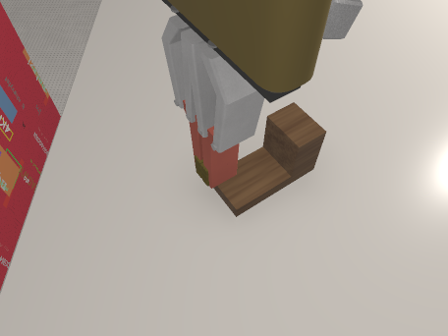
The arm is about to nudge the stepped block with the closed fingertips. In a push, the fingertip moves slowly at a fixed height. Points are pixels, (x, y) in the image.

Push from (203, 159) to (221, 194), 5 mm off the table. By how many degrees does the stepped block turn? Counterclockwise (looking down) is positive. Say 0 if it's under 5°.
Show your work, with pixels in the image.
In the image, it goes mostly down.
The center of mass is at (278, 155). Projected to the push's height, it's at (276, 164).
The push's line passes left of the center of mass.
Pushing down, left of the center of mass, turns it counterclockwise.
Answer: 28
